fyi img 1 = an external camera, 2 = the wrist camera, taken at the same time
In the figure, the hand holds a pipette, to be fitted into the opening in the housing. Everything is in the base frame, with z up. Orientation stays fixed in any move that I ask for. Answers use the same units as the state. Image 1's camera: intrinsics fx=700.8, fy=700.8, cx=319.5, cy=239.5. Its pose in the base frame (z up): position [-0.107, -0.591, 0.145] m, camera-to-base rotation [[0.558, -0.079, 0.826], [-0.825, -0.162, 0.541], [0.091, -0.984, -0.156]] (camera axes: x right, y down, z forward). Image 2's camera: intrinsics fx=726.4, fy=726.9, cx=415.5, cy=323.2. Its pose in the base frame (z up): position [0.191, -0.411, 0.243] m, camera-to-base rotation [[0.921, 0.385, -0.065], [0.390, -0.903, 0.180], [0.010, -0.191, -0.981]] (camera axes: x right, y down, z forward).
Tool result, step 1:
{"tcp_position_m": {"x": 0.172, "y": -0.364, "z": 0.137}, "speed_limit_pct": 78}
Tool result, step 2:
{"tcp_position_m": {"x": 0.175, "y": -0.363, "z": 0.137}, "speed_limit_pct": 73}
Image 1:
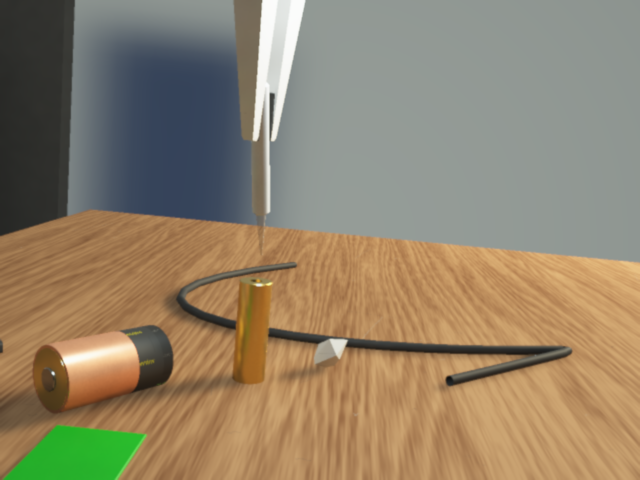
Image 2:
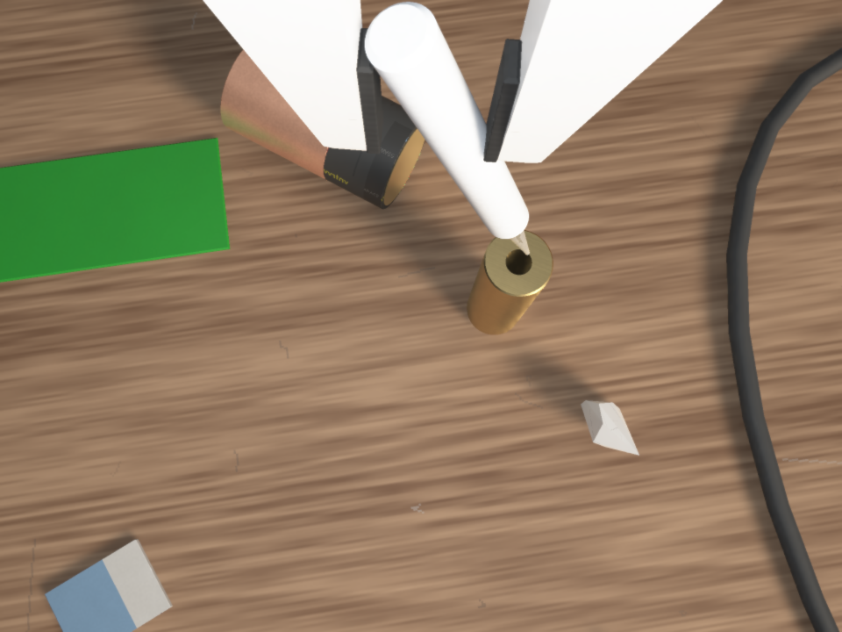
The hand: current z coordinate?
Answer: 0.137 m
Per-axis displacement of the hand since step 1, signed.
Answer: {"x": 0.003, "y": 0.001, "z": 0.000}
